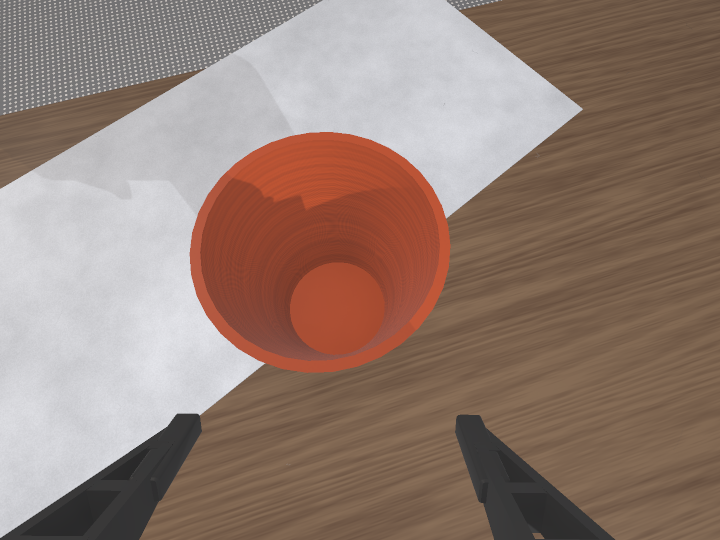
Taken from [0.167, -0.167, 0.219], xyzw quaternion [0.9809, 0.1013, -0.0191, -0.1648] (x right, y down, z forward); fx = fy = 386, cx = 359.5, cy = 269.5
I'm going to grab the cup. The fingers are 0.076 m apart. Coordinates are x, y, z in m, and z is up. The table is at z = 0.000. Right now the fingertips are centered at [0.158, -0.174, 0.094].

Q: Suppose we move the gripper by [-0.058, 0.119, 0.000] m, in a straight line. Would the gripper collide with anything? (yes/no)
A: yes

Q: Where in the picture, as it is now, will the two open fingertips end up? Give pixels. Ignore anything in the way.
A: [164, 84] and [349, 84]

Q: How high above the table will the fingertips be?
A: 0.094 m

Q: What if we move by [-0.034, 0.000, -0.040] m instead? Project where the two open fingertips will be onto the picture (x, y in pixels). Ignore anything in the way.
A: [160, 399] and [349, 400]

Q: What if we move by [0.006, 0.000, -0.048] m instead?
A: [260, 420] and [442, 421]
